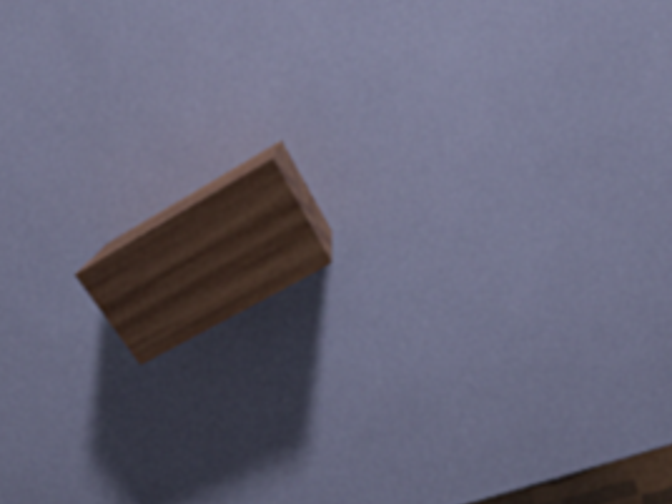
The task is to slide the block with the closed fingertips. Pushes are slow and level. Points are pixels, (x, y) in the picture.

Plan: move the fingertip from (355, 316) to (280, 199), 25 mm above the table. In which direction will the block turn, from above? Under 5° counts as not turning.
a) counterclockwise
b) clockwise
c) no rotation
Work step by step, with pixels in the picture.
In the picture, it goes mostly up.
The center of mass is at (211, 251).
The push's line passes right of the center of mass.
Pushing up, right of the center of mass, turns it counterclockwise.
Answer: a
